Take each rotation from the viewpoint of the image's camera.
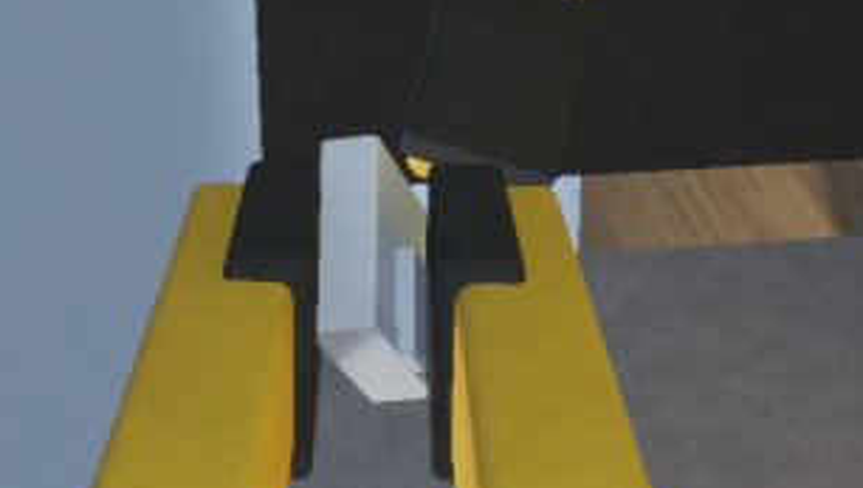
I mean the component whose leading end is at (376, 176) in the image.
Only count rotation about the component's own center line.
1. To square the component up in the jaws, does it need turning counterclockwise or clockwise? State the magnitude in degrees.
17 degrees clockwise
